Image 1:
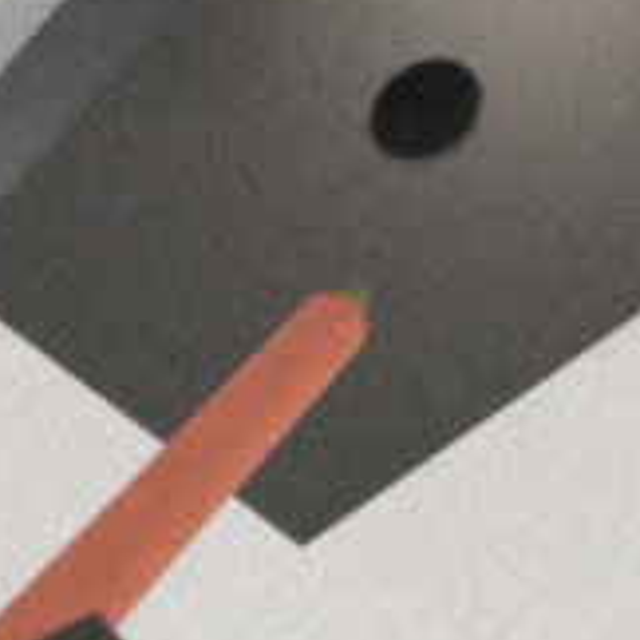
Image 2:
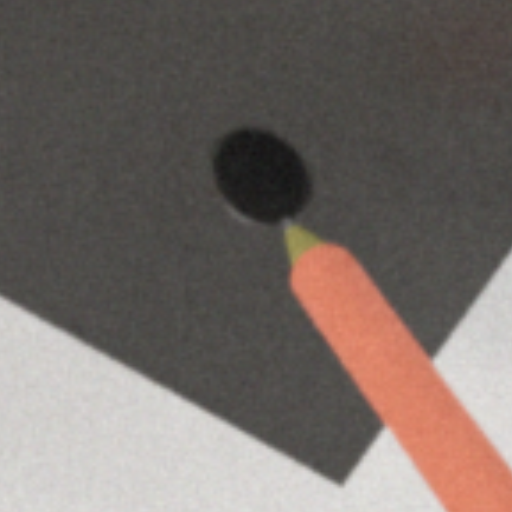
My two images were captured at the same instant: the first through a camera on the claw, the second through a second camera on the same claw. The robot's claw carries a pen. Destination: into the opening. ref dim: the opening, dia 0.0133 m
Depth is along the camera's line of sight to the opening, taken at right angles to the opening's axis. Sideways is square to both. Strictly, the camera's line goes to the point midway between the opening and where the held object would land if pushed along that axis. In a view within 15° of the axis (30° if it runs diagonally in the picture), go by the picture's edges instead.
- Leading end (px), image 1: (366, 287)
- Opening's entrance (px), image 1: (425, 113)
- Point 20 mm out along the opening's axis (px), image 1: (455, 192)
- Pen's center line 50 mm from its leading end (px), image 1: (203, 465)
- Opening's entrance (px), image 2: (260, 180)
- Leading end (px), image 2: (285, 221)
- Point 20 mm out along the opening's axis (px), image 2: (229, 236)
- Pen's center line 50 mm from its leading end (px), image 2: (457, 461)
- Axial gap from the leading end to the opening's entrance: 31.5 mm
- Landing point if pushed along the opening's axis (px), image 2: (328, 133)
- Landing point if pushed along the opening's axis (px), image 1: (331, 157)
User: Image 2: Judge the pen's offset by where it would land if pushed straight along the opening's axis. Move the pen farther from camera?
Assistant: Yes
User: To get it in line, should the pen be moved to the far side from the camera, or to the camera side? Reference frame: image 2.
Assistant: To the far side from the camera, 11.7 mm.
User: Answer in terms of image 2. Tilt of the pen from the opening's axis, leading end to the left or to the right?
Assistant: Left
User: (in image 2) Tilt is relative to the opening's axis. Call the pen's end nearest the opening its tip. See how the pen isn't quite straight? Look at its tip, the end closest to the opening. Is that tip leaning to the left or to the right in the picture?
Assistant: Left
